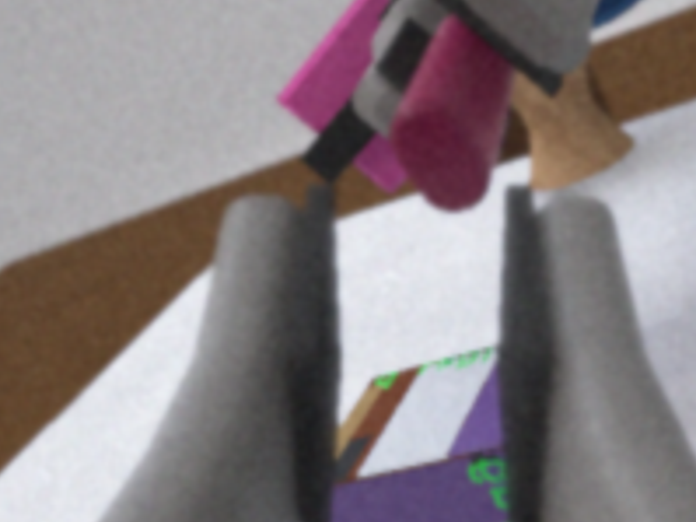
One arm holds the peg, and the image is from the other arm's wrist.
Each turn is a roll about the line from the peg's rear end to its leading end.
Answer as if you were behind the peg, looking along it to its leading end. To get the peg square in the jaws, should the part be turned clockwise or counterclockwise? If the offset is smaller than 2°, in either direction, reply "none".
clockwise
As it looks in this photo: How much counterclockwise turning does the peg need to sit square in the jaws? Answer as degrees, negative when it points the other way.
19
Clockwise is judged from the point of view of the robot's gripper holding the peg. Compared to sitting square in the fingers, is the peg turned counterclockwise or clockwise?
counterclockwise
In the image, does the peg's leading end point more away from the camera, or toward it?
toward
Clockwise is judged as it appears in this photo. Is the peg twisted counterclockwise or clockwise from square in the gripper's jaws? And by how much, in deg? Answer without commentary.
19° clockwise
